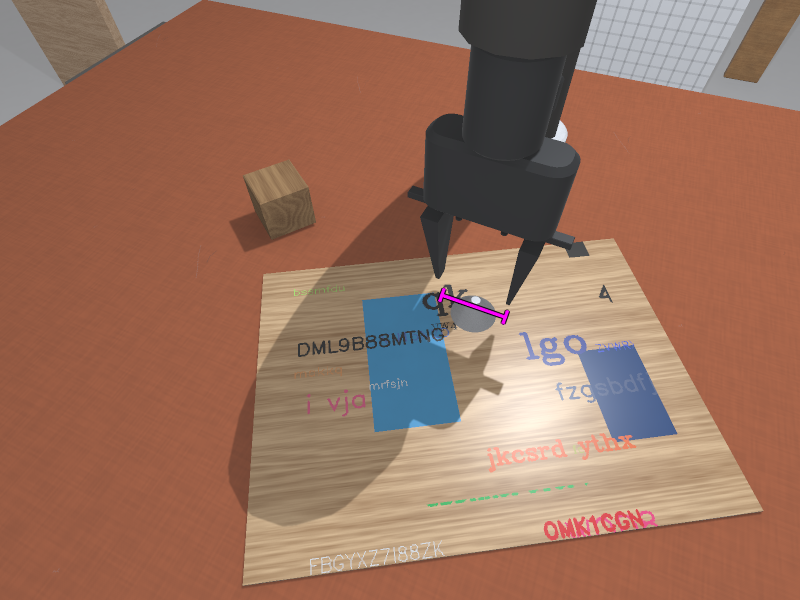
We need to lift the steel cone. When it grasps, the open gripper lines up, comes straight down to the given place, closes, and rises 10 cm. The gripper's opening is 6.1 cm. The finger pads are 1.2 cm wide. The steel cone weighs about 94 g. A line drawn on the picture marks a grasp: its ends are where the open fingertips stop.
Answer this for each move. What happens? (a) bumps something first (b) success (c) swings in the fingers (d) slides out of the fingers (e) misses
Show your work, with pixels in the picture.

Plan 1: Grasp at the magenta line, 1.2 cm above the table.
Open fingertips: (441, 295) and (505, 317)
Way in: clear.
The fingers overlap it by 0.9 cm from their tips.
They meet a corner or a slope.
That's too steep for friction to hold.
Answer: d
